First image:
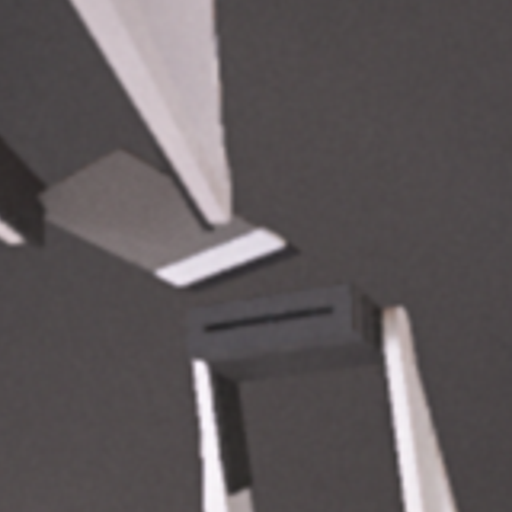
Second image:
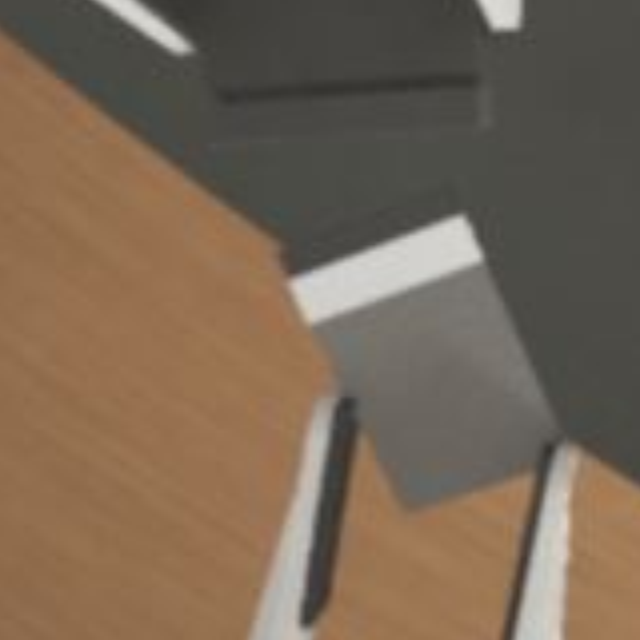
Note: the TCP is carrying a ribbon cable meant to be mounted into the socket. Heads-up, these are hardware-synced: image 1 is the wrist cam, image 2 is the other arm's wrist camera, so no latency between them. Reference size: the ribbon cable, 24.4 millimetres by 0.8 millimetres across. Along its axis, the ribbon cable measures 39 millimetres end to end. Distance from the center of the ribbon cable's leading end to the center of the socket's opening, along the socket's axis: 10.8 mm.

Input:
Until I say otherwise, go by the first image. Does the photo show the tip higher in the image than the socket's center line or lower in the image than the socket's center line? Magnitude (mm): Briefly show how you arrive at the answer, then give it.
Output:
Tip at (245, 272), socket at (266, 318)
Gap along the axis ≈ 10.8 mm
Pushed straight in, it lands at (270, 292)
Its miss has a component of 26.4 px up in the image
Scale that way ≈ 5.26 px/mm
Offset = 26.4 / 5.26 = 5.0 mm
=> Higher, 5.0 mm
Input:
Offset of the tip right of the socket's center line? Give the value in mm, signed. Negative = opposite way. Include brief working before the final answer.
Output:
Tip at (245, 272), socket at (266, 318)
Gap along the axis ≈ 10.8 mm
Pushed straight in, it lands at (270, 292)
Its miss has a component of 2.5 px right
Scale that way ≈ 5.09 px/mm
Offset = 2.5 / 5.09 = 0.5 mm
=> 0.5
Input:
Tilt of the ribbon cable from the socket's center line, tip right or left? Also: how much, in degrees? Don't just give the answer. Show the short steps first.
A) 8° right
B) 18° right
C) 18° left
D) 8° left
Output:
Tip at (245, 272)
30 mm back along its center line: (113, 202)
If it were straight, that would be at (160, 205)
The difference has a component of 53.9 px left
At about 5.79 px/mm, that's 53.9 / 5.79 = 9.3 mm
Its back end leans asin(9.3 / 30) = 18° that way, so its tip points right
=> B
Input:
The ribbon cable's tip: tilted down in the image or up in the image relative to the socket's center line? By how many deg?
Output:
Down, 5°
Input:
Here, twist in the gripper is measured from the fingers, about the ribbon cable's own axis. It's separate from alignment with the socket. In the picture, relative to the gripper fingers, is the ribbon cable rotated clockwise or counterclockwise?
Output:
It's rotated clockwise.
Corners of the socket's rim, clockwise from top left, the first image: (205, 324), (332, 305), (332, 312), (205, 331)
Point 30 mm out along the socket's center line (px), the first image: (189, 263)
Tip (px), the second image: (361, 219)
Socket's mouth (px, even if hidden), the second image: (350, 135)
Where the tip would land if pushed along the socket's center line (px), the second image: (354, 133)
